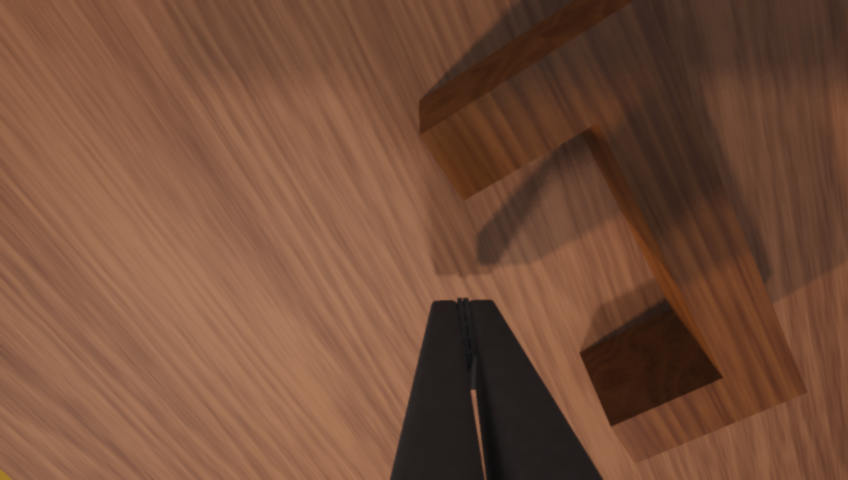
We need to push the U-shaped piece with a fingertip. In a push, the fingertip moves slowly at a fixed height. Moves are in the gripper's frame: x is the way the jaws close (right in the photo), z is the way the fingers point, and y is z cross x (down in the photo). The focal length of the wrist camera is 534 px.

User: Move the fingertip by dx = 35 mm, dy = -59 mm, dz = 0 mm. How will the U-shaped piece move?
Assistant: It slides, and turns clockwise by about 25° (seen from above).

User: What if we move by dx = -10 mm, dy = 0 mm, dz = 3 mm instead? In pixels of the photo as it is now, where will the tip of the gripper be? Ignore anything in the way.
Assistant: [421, 306]

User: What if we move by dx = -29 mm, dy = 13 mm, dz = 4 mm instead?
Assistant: [345, 346]

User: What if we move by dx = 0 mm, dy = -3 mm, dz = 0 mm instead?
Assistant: [462, 303]
